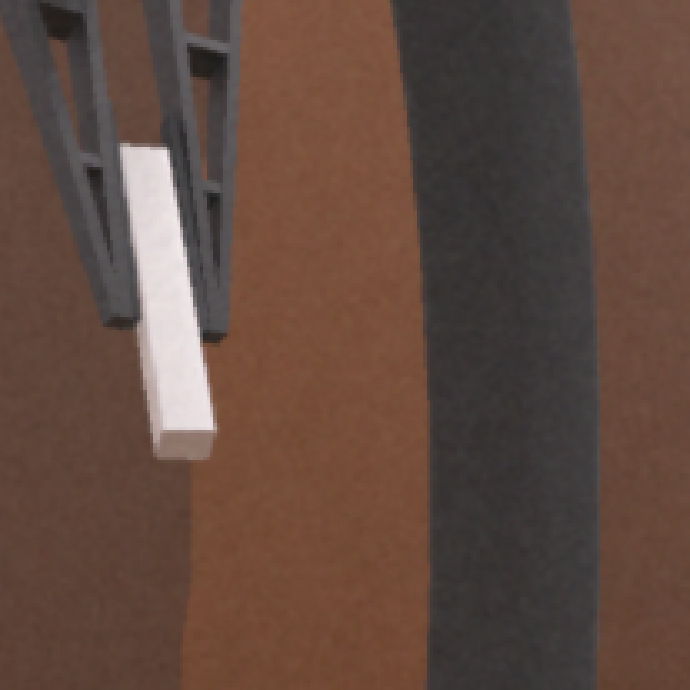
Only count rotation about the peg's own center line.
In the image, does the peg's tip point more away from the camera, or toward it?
Toward
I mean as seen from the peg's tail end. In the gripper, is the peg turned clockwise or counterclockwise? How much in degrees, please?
Clockwise, 16°
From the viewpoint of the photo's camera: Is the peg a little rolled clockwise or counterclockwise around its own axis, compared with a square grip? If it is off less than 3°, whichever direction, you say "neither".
Counterclockwise
